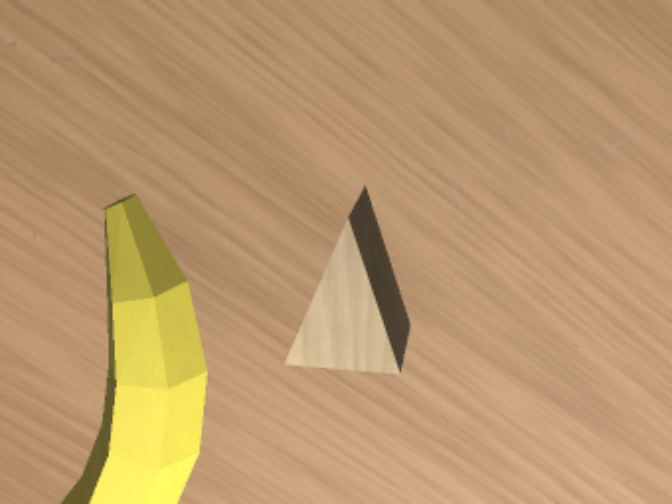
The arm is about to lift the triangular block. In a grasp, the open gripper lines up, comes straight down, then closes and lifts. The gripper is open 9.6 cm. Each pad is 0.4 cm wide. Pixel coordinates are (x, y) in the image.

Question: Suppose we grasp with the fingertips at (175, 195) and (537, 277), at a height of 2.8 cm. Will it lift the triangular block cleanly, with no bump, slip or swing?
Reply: Yes
